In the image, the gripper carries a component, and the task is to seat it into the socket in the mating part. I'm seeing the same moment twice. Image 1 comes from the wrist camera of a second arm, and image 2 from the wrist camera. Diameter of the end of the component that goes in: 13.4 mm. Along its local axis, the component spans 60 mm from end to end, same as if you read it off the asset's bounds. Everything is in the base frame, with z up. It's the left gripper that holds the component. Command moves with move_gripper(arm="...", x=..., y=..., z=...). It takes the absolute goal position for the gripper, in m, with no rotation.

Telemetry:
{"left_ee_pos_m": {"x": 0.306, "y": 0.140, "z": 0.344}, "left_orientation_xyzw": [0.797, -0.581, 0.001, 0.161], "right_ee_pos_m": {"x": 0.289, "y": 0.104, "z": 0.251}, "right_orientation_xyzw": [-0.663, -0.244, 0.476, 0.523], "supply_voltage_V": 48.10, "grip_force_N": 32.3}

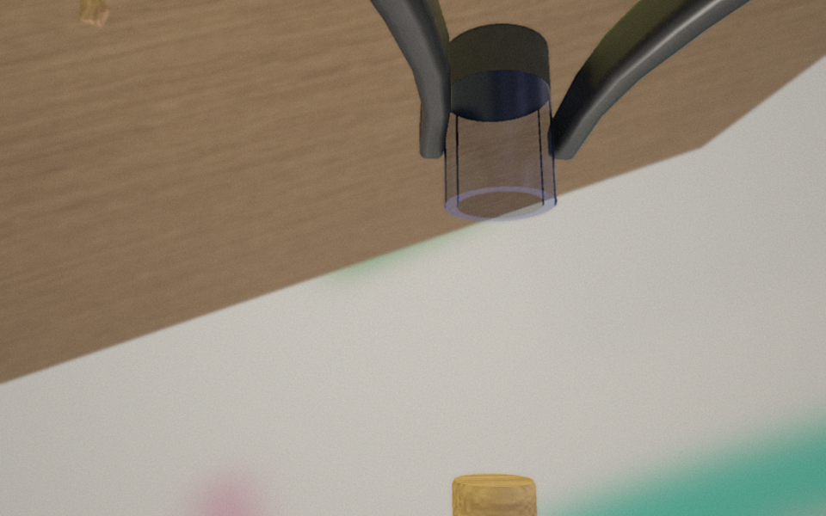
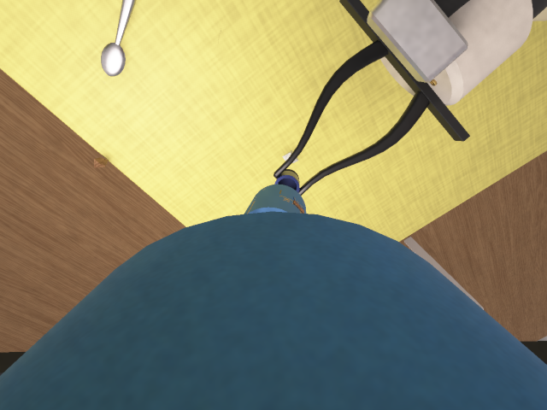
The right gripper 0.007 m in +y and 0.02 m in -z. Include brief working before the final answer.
Now at {"x": 0.289, "y": 0.104, "z": 0.251}
Move by {"x": 0.000, "y": 0.007, "z": -0.020}
x: 0.289 + 0.000 = 0.289
y: 0.104 + 0.007 = 0.111
z: 0.251 - 0.020 = 0.231
Answer: move_gripper(arm="right", x=0.289, y=0.111, z=0.231)
